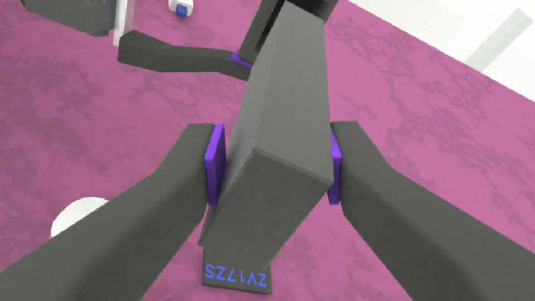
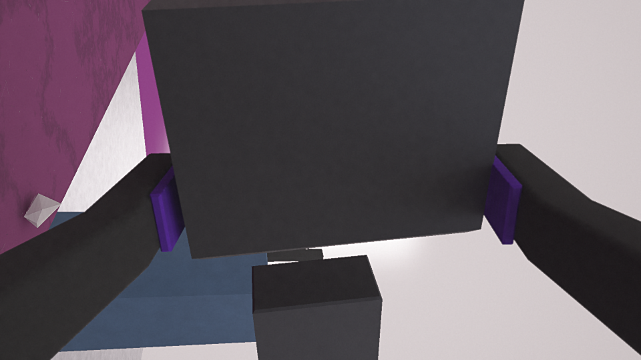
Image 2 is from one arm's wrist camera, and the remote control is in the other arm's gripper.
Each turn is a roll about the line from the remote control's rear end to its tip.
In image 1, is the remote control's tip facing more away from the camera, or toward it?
away
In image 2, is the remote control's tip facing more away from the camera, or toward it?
toward
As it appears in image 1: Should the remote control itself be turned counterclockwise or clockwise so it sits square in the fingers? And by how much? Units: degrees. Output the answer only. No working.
counterclockwise, 27°
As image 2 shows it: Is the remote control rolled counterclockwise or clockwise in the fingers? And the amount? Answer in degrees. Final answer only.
counterclockwise, 27°
